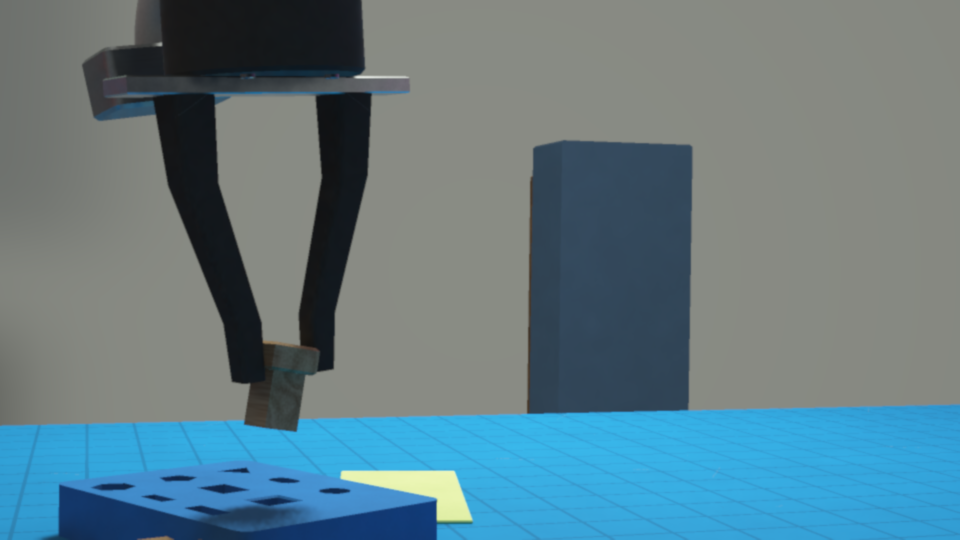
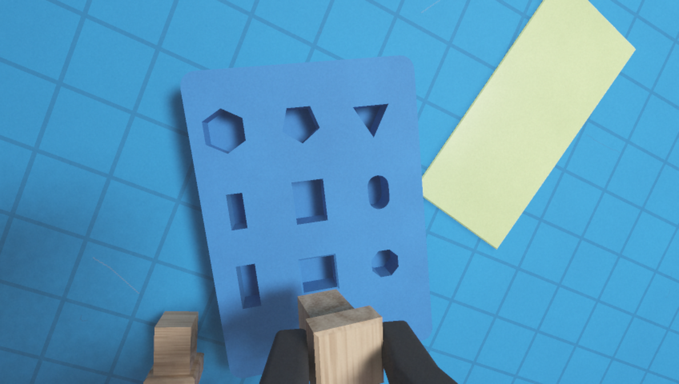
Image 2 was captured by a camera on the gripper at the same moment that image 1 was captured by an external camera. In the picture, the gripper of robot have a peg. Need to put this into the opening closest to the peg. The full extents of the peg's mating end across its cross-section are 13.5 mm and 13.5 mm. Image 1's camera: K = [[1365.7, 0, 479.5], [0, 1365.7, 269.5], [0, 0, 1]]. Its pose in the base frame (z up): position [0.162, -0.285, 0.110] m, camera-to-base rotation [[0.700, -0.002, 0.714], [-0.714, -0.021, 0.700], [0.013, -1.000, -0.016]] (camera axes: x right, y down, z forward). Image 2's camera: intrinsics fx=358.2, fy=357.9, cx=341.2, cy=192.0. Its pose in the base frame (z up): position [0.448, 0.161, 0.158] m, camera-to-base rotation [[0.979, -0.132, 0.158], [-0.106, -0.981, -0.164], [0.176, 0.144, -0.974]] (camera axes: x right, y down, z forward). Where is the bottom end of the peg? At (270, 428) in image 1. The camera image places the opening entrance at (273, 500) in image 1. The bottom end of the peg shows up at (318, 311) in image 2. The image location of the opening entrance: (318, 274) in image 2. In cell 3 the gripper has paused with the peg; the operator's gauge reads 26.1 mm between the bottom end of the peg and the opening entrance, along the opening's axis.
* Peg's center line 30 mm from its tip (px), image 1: (283, 344)
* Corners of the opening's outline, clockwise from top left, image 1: (245, 499), (277, 495), (301, 500), (269, 505)
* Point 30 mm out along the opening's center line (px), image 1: (274, 416)
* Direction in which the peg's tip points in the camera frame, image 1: [-0.13, 0.98, -0.12]
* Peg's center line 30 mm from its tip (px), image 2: (351, 360)
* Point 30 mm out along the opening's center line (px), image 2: (329, 308)
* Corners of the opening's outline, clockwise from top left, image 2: (299, 261), (333, 255), (337, 287), (304, 293)
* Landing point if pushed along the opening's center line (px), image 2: (310, 281)
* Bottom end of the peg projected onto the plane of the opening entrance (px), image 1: (269, 502)
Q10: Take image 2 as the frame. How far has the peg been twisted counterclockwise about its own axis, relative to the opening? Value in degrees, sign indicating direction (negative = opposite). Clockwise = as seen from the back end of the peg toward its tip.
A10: -4
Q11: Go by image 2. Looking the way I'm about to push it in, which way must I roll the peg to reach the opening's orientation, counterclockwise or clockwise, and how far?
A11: Counterclockwise, 4°.
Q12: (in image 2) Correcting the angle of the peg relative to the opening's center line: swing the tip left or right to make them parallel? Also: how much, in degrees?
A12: Right, 10°
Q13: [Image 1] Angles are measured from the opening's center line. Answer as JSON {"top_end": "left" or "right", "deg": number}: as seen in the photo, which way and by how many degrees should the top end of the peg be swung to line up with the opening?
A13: {"top_end": "left", "deg": 8}
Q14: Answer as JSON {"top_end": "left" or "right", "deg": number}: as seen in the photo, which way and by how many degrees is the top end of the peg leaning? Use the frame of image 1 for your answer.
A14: {"top_end": "right", "deg": 8}
